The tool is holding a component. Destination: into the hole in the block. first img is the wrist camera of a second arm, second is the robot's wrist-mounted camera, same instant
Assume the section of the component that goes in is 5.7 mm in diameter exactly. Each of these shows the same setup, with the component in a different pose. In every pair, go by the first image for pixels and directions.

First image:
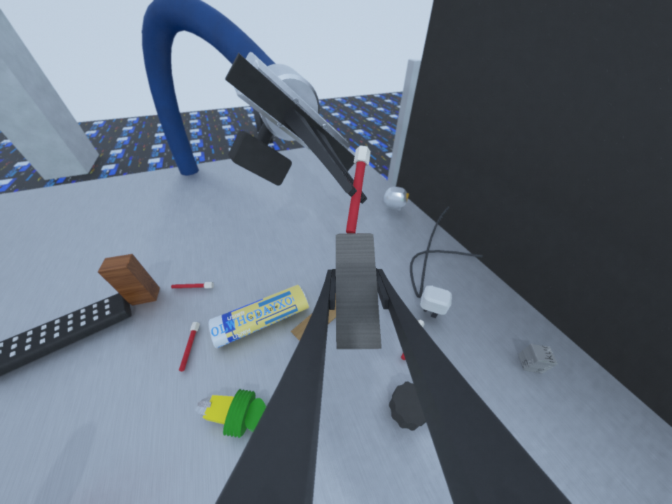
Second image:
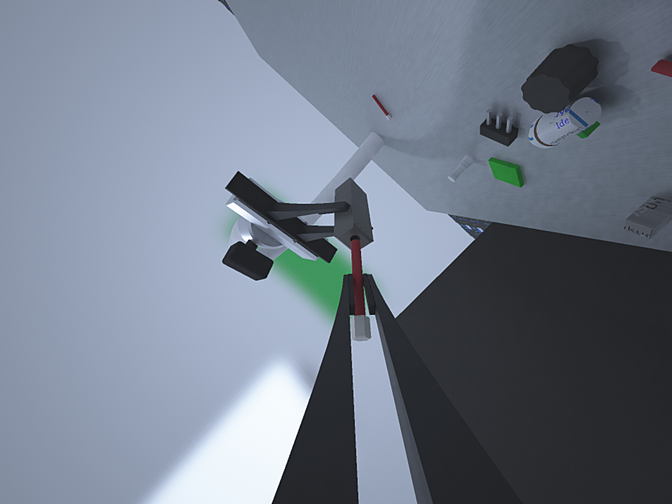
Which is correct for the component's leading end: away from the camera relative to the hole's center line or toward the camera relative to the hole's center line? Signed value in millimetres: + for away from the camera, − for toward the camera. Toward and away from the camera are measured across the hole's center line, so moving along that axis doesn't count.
1
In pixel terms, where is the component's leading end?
(350, 233)

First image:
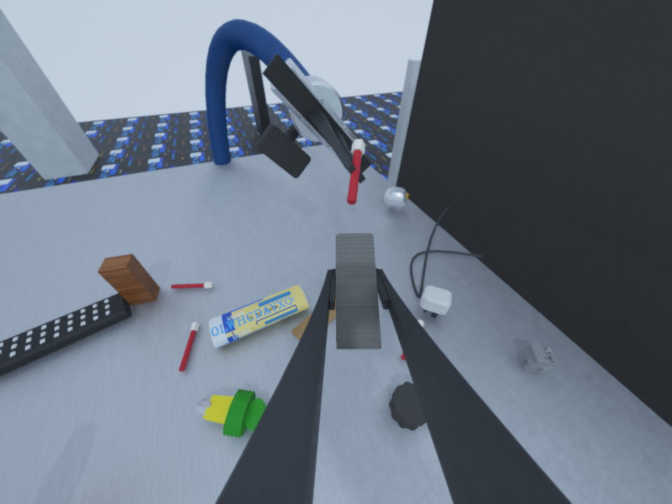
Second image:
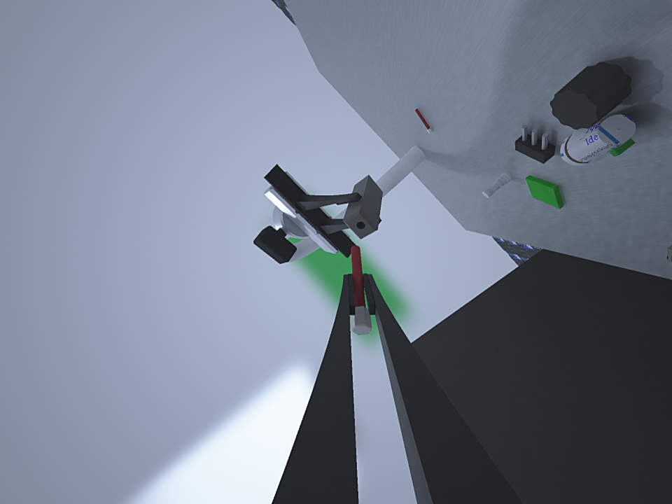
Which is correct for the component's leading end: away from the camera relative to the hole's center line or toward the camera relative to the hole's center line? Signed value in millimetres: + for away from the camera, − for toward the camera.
0
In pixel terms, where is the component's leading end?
(351, 202)

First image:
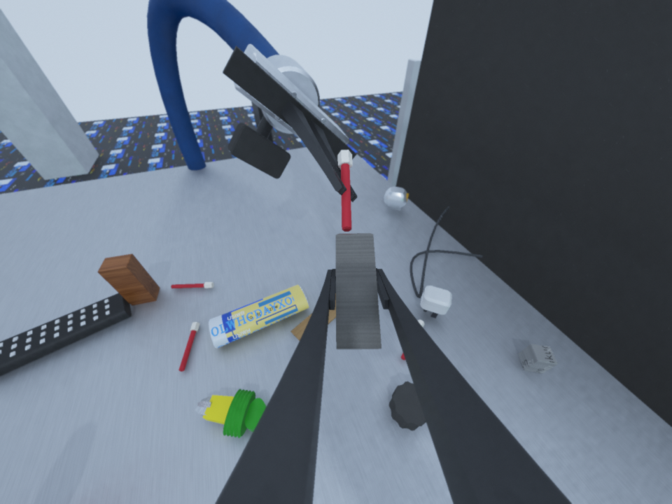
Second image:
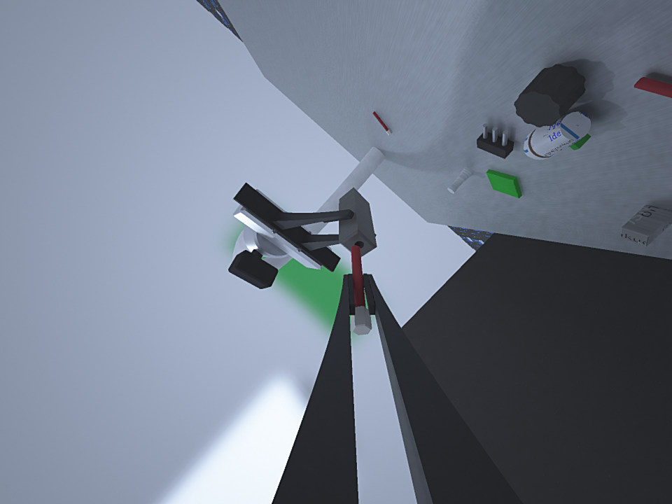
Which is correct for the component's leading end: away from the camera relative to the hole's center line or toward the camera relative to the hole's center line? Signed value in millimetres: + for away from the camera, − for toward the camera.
-1
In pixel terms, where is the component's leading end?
(346, 230)

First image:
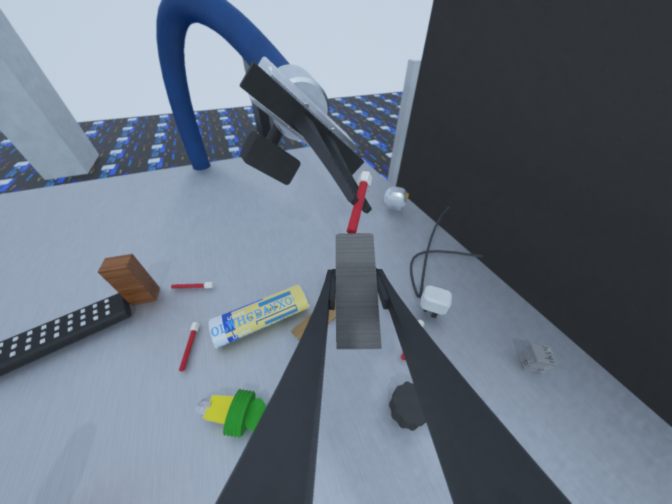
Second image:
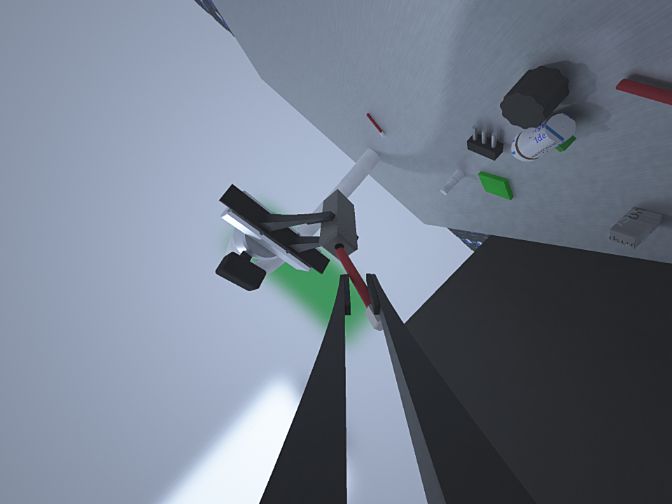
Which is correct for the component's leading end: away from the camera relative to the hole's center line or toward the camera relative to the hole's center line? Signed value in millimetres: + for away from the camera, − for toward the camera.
1
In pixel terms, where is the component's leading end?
(351, 232)

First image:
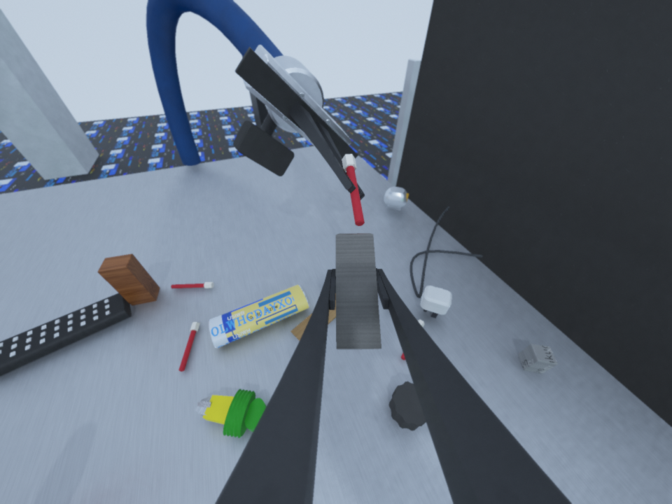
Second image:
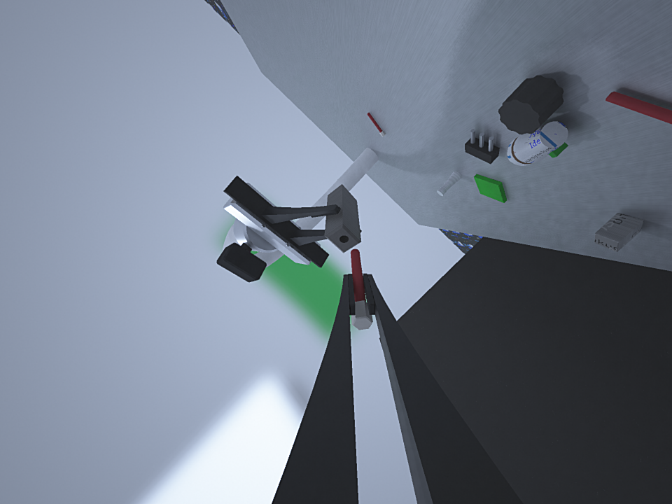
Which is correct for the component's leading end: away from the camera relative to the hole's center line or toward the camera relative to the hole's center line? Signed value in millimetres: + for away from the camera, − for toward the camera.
5
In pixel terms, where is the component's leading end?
(360, 224)
